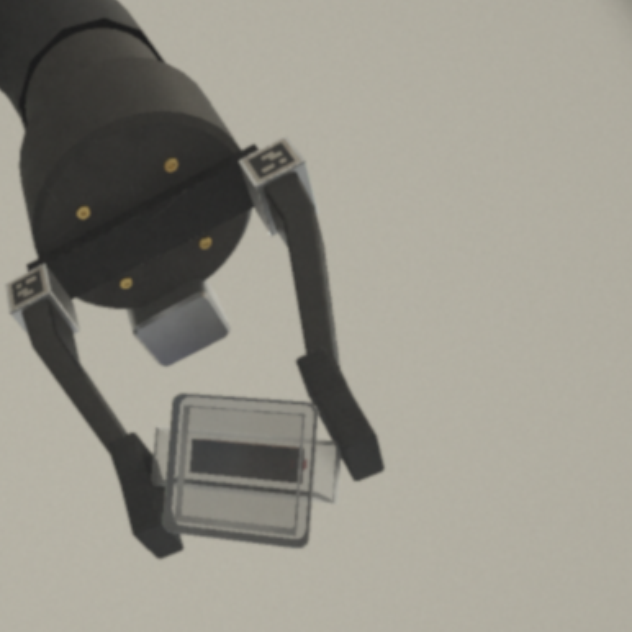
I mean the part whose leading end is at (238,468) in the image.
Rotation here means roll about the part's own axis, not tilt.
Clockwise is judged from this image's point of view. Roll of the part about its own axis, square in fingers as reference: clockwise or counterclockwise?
Clockwise

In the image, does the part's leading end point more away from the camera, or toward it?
Toward
